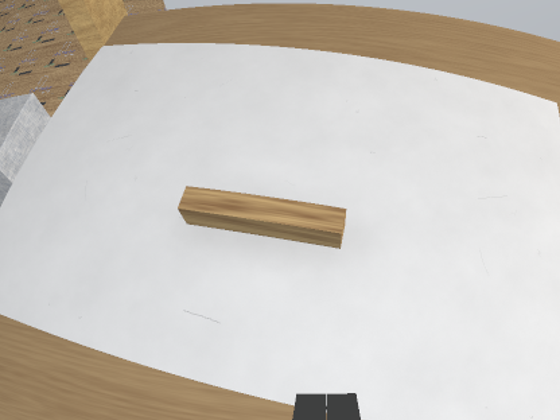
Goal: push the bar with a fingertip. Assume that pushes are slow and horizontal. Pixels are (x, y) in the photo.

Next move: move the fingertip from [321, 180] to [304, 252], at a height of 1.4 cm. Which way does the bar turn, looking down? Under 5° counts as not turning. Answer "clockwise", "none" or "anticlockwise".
clockwise
